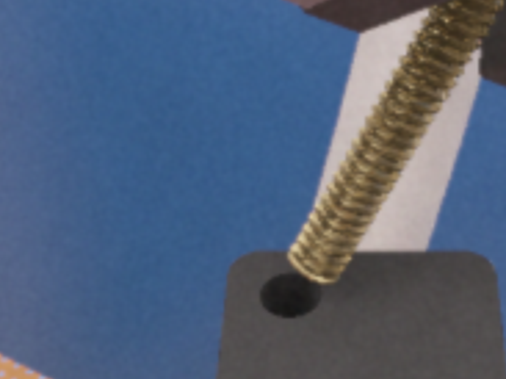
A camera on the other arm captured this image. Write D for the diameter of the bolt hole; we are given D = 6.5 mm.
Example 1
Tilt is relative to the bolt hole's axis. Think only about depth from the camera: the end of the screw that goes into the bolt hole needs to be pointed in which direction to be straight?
Away from the camera

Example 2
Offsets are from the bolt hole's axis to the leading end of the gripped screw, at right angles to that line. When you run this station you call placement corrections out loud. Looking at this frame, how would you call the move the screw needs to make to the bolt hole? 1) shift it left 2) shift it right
1

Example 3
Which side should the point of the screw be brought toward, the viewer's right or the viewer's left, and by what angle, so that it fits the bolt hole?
The viewer's right, 30°

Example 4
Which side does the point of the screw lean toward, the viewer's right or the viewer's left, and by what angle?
The viewer's left, 30°

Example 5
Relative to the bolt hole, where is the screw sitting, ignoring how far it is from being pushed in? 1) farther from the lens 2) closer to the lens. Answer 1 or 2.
1

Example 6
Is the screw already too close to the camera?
No
